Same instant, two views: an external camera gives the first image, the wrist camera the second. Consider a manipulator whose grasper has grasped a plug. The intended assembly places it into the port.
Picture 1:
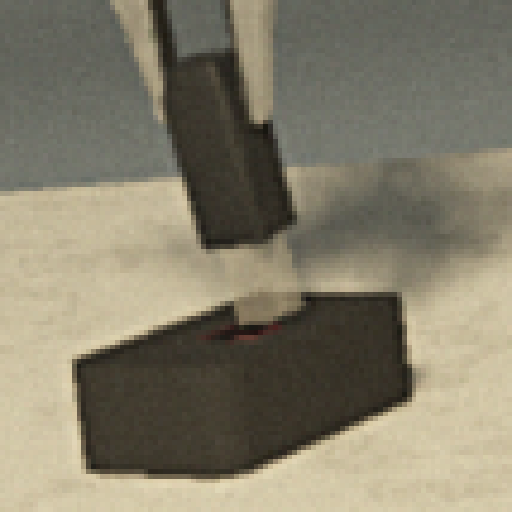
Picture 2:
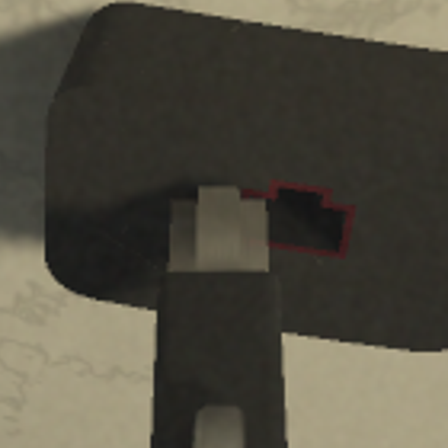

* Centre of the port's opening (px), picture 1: (239, 331)
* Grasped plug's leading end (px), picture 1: (271, 312)
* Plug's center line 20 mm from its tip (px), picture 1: (243, 209)
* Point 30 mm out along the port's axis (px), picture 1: (219, 166)
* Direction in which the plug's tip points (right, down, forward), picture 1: [0.23, 0.95, 0.20]
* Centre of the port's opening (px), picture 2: (294, 224)
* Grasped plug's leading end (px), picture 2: (218, 216)
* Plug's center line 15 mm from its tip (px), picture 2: (219, 308)
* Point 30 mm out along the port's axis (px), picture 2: (266, 405)
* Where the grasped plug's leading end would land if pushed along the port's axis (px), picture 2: (220, 210)
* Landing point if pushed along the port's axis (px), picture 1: (272, 319)

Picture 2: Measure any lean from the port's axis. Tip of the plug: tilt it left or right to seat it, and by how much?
Right by 9°

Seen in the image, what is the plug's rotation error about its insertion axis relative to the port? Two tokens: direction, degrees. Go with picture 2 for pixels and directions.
anticlockwise 5

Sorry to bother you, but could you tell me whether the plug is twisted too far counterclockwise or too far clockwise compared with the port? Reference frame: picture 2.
Counterclockwise

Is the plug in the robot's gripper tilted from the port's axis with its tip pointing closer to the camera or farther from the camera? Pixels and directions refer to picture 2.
Closer

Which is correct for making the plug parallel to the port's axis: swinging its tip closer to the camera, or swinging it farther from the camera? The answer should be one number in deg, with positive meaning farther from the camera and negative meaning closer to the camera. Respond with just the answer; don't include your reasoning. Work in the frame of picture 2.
+3

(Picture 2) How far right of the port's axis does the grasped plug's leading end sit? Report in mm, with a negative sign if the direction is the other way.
-9.5

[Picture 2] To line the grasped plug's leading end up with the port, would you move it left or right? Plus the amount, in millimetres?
9.5 mm right
